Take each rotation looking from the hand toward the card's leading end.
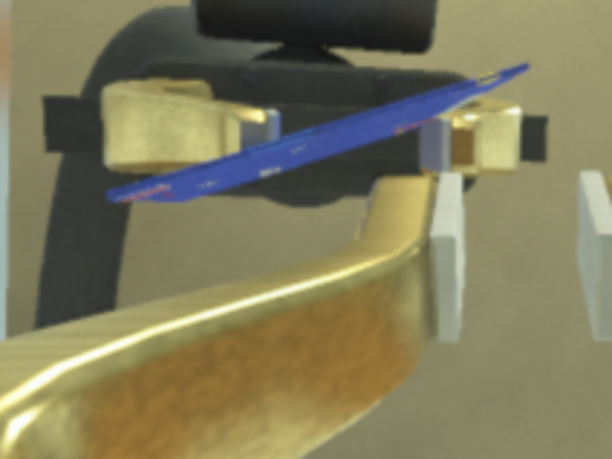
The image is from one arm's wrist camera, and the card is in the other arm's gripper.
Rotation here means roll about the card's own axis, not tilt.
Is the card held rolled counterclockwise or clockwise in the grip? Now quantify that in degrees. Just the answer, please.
clockwise, 19 degrees

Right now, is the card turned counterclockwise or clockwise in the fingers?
clockwise
